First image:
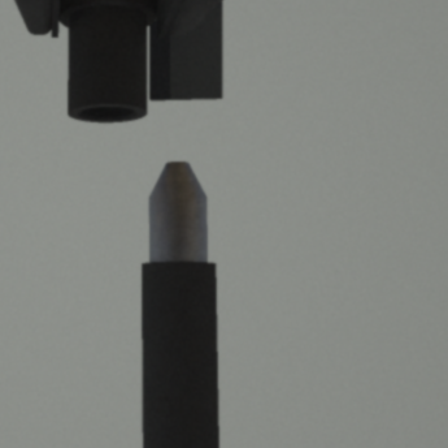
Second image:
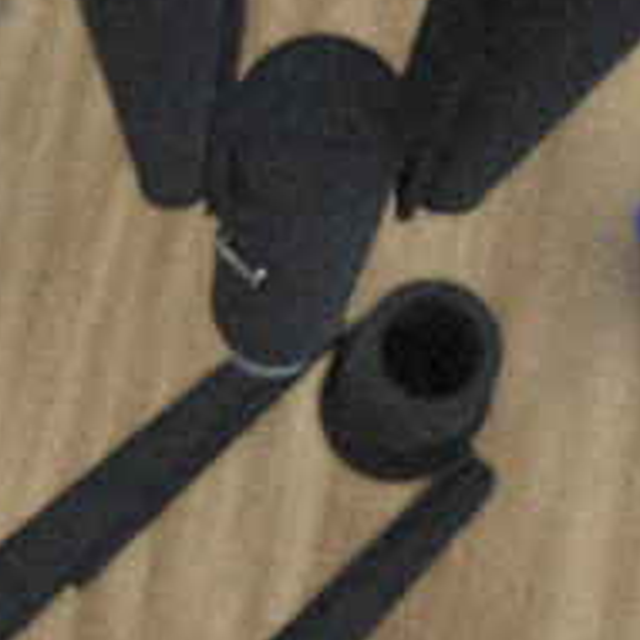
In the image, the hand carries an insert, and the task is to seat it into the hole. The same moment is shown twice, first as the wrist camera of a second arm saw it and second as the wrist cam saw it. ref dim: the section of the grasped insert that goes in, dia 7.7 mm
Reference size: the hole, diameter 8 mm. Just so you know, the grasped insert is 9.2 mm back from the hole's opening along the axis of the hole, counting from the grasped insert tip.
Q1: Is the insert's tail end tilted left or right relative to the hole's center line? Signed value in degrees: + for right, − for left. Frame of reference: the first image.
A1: 0
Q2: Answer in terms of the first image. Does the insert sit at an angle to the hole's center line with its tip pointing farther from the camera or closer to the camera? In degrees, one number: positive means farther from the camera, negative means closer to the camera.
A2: 0
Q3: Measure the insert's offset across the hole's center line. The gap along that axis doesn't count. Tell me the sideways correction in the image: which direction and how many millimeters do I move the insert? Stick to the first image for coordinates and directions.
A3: Left, 9.7 mm
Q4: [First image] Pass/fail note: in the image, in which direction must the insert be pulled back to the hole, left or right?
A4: Left
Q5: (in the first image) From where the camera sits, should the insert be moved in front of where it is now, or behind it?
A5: behind
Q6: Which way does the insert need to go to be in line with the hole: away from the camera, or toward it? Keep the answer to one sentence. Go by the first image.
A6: It needs to go away from the camera.
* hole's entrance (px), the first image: (107, 113)
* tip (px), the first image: (177, 163)
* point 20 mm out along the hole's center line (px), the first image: (107, 249)
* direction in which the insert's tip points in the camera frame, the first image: [0.01, -0.99, 0.13]
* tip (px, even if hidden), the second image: (268, 339)
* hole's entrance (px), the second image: (430, 349)
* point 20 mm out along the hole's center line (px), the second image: (465, 291)
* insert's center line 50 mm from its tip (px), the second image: (315, 146)
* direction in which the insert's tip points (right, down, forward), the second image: [0.03, 0.07, 1.00]
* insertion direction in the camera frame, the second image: [0.03, 0.07, 1.00]
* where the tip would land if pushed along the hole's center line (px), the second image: (262, 363)
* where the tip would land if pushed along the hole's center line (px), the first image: (176, 96)
